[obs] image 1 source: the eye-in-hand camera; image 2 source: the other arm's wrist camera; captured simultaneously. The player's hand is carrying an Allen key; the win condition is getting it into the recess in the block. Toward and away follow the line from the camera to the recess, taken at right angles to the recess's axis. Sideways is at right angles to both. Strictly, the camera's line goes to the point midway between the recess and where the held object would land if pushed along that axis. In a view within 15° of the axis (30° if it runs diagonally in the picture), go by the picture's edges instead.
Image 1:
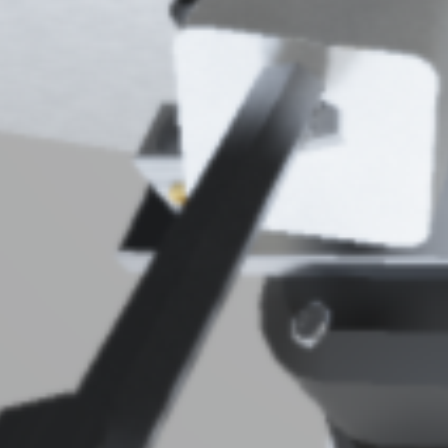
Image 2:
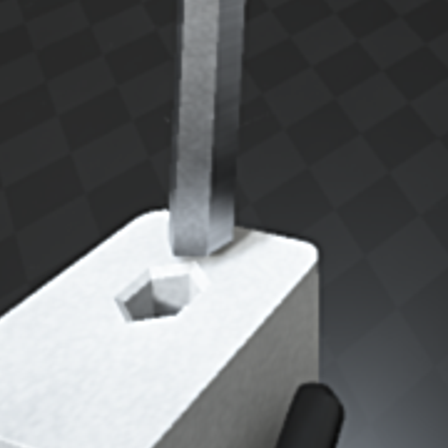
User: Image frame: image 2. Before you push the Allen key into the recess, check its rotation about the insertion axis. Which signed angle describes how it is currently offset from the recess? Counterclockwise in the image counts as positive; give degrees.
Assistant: -8.5°
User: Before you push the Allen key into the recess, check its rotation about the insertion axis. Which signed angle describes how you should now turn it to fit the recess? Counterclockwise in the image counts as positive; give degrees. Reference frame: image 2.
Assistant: +8.5°
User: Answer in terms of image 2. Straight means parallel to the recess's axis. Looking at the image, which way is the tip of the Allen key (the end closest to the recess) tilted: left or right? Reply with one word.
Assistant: left
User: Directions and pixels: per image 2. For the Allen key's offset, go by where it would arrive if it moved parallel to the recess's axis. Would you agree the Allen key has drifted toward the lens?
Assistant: No
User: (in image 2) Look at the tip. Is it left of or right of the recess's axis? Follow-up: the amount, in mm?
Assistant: 4.1 mm right
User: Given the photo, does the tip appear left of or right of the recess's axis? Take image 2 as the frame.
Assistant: right
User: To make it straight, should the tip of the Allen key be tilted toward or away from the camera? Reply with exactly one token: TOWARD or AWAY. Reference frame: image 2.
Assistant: AWAY
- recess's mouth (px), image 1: (304, 122)
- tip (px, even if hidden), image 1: (292, 86)
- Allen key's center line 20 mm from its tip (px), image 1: (205, 249)
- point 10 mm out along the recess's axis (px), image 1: (266, 204)
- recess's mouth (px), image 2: (162, 290)
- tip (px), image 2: (200, 243)
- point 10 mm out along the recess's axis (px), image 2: (159, 212)
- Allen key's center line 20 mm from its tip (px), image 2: (207, 87)
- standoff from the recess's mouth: 1.1 mm
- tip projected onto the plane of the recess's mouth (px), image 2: (200, 251)
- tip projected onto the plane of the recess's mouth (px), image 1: (296, 77)
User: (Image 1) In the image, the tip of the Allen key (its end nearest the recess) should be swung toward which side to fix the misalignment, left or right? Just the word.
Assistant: left
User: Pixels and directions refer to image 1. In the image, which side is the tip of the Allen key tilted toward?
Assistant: Right
